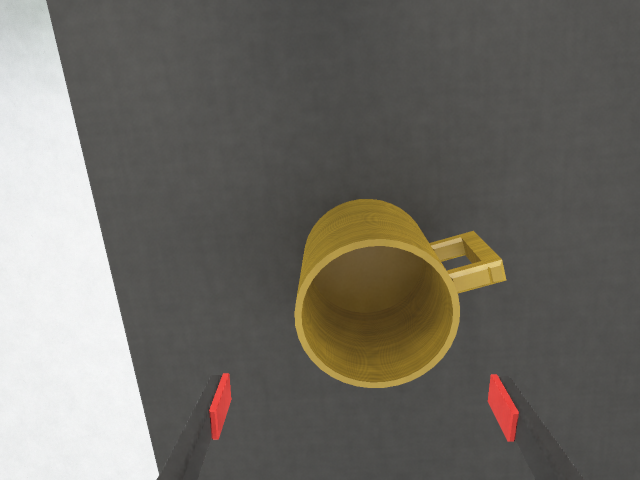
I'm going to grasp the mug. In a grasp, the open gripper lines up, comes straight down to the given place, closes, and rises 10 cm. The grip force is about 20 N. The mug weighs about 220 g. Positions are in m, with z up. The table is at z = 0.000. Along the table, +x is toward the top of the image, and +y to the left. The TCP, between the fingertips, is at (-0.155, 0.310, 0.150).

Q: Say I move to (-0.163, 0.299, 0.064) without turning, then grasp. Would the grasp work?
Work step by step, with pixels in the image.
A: Open fingertips: (283, 305) and (458, 305)
Their height above the table: 0.064 m
Way in: clear.
The fingers overlap it by 0.022 m from their tips.
Width at the pads: 0.081 m
Once gripped, the pads press on it head-on.
Weight: about 220 g
Center of mass: (378, 276), 0.011 m horizontally from the middle of where it's gripped
The pads can hold that.
Answer: Yes.

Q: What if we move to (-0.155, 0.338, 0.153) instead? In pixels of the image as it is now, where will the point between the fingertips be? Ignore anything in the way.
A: (281, 391)
